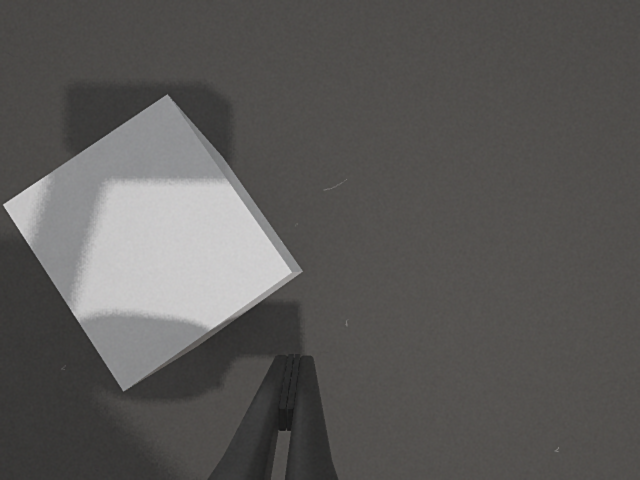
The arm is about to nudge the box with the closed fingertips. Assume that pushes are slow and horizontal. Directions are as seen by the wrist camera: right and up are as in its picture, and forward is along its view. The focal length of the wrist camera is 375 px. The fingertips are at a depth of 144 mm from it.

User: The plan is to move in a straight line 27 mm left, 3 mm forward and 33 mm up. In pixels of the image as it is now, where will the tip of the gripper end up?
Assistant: (224, 277)

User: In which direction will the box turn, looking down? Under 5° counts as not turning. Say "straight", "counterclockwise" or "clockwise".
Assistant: straight

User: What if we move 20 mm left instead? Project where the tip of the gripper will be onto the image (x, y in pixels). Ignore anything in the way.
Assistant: (243, 363)
